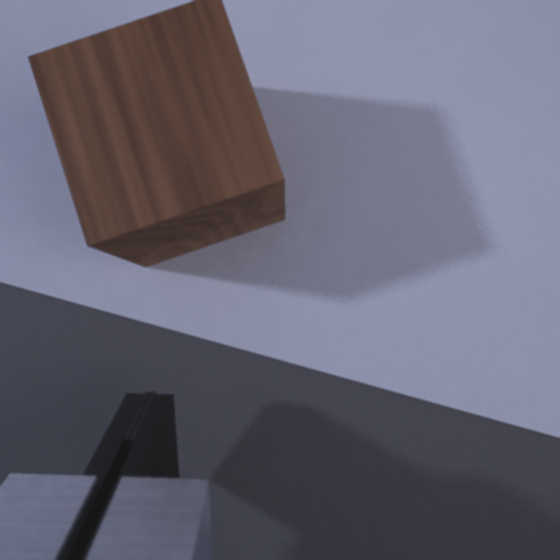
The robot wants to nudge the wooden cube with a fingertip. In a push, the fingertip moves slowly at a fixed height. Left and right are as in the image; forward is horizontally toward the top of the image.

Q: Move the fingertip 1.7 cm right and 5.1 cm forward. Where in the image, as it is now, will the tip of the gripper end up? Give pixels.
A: [238, 203]

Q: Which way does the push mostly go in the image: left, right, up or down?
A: up

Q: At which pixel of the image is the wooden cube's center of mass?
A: [176, 150]

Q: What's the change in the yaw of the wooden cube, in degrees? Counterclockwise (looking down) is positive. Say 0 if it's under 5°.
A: 26
